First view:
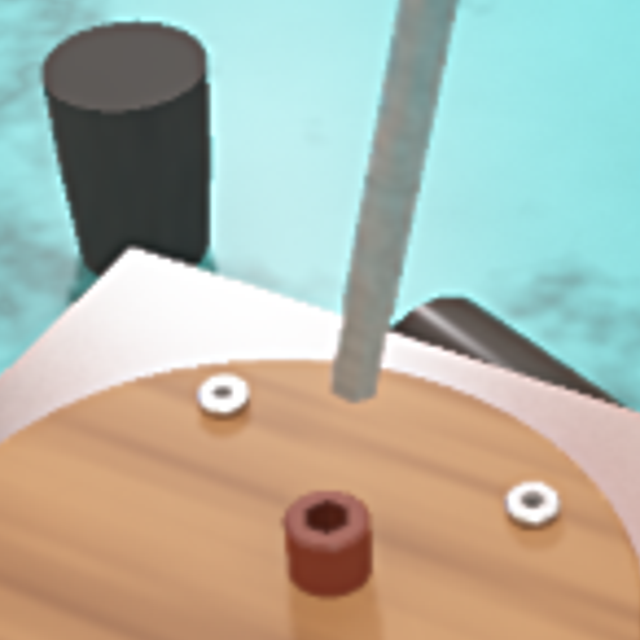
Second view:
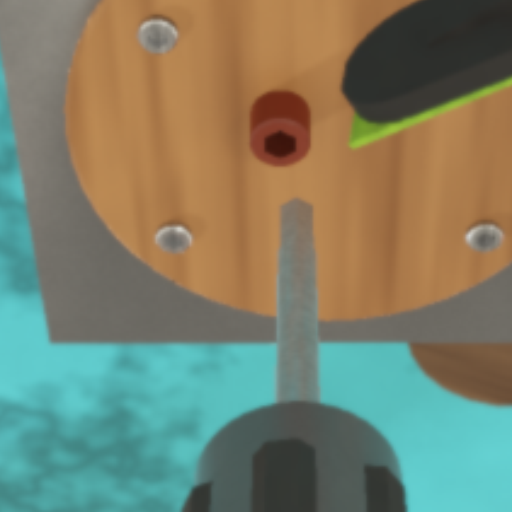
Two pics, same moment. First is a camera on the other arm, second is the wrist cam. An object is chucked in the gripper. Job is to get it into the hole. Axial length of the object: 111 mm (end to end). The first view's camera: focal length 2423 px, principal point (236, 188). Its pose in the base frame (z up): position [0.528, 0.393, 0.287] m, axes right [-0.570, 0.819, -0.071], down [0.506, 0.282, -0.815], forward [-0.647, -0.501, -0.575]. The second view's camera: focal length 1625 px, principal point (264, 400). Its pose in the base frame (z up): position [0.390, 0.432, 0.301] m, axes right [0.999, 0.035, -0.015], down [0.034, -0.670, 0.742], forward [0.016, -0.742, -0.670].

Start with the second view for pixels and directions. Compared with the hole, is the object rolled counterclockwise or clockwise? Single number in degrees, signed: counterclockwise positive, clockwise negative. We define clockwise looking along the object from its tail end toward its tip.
0
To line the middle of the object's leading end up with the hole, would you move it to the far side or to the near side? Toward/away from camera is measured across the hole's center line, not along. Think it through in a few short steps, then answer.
The second view: tip at (296, 212), hole at (280, 144)
The first view: tip at (352, 387), hole at (326, 517)
Let g be the gap along the axis, d the offset away from the second view's camera, and s the offset to the right in the second view
s ≈ 2.1 mm
In the second view it looks 8.1 mm out along the axis: 0.63 g + 0.78 d - 0.01 s = 8.1
In the first view it looks 2.9 mm across the axis (right is positive): -0.83 d - 0.55 s = 2.9
Solving: g = 18.9 mm, d = -4.9 mm
Answer: far side
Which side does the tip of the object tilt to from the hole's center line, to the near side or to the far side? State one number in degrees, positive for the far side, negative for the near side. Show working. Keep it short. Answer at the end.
If it were straight, the object would be seen about 41° from end-on
It's seen about 29° from end-on
Its tail end leans 41 - 29 = 12° to the near side, so its tip points to the far side
Answer: 12
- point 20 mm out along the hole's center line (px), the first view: (315, 347)
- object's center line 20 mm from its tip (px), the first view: (386, 216)
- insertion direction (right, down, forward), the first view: [0.07, 0.82, 0.57]
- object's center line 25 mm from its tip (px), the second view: (297, 326)
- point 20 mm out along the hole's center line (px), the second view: (278, 248)
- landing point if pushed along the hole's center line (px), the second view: (296, 114)
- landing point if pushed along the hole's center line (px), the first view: (361, 549)
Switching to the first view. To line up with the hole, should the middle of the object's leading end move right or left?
left
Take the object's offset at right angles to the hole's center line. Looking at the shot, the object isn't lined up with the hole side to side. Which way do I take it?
Left
